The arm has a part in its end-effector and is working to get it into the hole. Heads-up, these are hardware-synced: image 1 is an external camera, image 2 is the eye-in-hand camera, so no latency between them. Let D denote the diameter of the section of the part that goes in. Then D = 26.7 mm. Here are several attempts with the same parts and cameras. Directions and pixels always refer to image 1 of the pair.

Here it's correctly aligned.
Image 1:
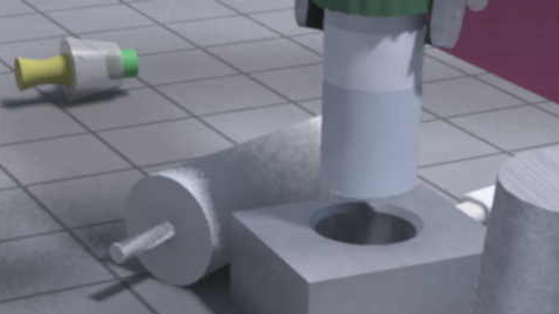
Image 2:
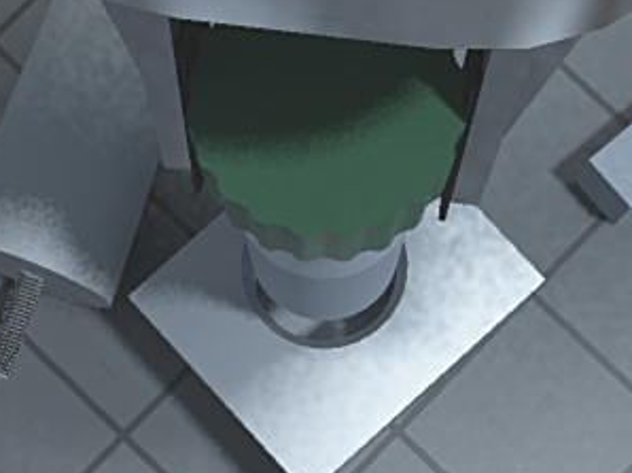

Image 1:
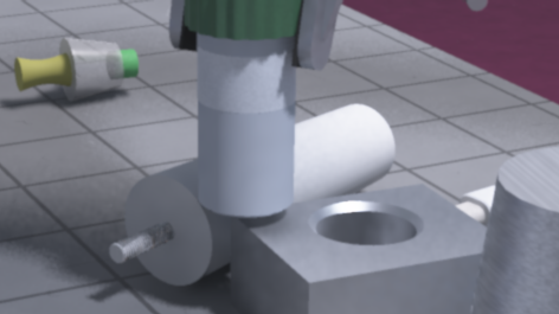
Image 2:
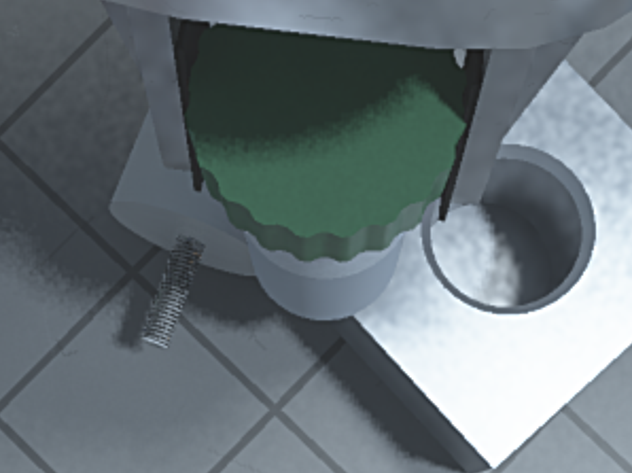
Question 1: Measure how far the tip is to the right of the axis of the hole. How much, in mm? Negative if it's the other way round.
-33.7

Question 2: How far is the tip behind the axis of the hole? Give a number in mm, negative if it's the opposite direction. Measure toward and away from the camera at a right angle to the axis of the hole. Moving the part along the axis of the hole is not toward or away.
5.3

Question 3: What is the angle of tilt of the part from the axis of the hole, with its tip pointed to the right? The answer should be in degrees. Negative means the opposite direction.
0

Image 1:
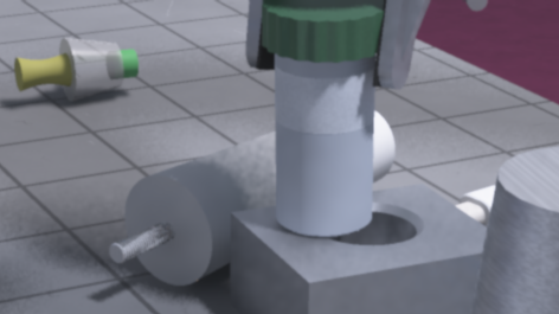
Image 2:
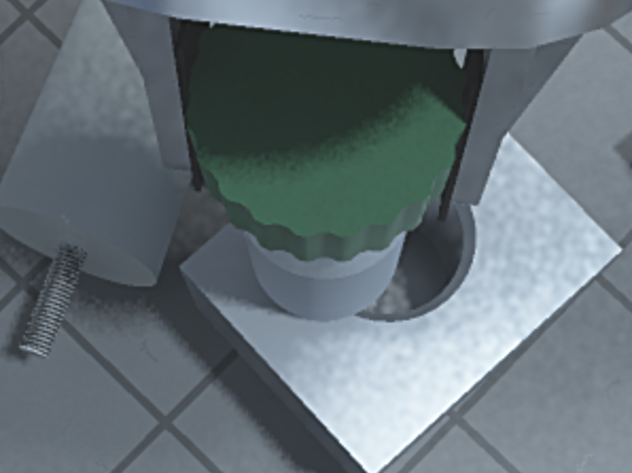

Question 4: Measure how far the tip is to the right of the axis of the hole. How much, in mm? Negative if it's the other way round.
-11.8

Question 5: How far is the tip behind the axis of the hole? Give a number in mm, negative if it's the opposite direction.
0.3

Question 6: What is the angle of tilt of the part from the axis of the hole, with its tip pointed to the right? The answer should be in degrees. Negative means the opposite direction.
1
